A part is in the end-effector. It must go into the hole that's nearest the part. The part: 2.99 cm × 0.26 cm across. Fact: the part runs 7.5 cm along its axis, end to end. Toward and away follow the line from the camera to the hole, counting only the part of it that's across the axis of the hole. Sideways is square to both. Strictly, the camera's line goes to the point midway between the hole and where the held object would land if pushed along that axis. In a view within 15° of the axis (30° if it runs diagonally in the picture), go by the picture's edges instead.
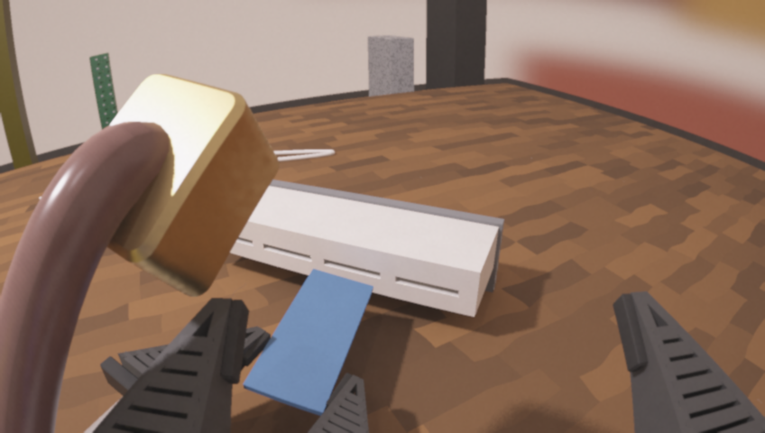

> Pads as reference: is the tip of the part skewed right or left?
left

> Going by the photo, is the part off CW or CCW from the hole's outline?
It's off 11.3° CW.

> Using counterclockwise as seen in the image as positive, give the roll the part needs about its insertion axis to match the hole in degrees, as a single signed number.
11.3

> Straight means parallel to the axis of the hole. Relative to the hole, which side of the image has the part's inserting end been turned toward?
Left

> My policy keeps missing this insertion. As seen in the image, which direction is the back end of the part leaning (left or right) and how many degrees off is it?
Right, 9.4 degrees

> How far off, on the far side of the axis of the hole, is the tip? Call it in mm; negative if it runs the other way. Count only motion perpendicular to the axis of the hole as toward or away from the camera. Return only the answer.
0

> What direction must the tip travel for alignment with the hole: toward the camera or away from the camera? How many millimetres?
0 mm
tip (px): [342, 279]
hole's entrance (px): [351, 268]
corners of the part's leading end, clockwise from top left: [313, 268], [373, 285], [372, 290], [312, 272]
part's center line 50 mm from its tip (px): [305, 353]
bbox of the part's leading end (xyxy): [312, 268, 373, 290]
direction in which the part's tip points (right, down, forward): [0.22, -0.46, 0.86]
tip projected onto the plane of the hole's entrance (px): [351, 269]
